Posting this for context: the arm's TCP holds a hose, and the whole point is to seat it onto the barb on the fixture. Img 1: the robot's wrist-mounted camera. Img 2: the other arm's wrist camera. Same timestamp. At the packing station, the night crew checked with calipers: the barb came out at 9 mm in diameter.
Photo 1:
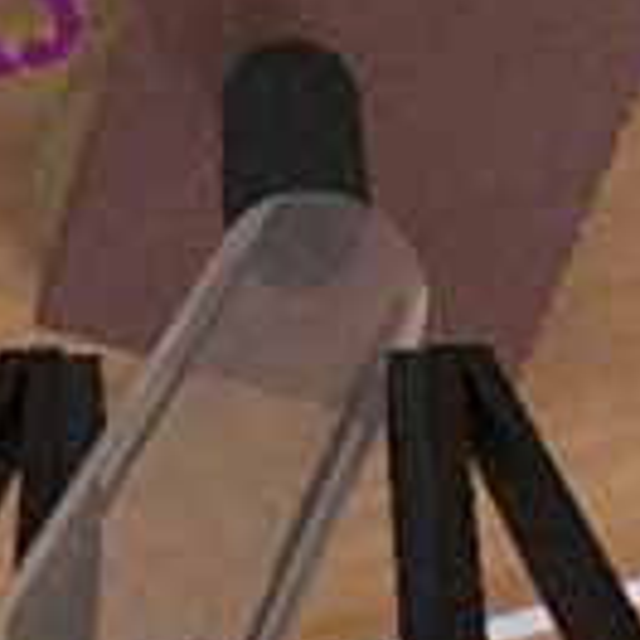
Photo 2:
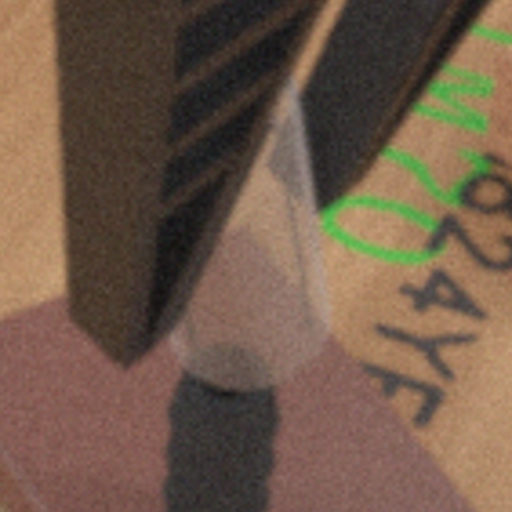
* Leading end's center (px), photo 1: (320, 290)
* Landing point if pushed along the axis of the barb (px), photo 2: (244, 373)
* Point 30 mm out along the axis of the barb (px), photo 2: (256, 84)
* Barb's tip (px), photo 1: (297, 236)
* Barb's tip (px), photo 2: (227, 377)
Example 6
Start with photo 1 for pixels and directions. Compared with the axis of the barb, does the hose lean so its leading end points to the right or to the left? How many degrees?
13° right
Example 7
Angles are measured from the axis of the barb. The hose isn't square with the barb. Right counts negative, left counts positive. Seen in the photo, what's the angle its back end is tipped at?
13°
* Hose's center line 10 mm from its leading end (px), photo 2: (233, 245)
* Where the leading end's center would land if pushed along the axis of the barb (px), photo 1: (317, 246)
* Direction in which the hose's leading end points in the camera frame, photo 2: [0.13, 0.52, 0.84]
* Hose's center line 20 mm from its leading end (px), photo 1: (238, 449)
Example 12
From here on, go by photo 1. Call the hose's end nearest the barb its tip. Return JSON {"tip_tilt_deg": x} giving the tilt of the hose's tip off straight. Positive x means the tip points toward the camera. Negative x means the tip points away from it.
{"tip_tilt_deg": -3}
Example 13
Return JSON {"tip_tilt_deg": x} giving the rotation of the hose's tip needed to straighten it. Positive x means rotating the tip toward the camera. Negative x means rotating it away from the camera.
{"tip_tilt_deg": 3}
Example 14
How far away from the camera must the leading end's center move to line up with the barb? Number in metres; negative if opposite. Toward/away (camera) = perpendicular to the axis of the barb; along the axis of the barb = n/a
-0.0007
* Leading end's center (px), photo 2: (249, 322)
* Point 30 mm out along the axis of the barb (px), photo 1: (311, 500)
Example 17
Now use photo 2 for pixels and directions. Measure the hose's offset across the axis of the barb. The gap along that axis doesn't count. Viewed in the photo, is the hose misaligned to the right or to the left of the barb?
Right
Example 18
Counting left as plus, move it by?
1.2 mm
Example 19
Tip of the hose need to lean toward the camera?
Yes
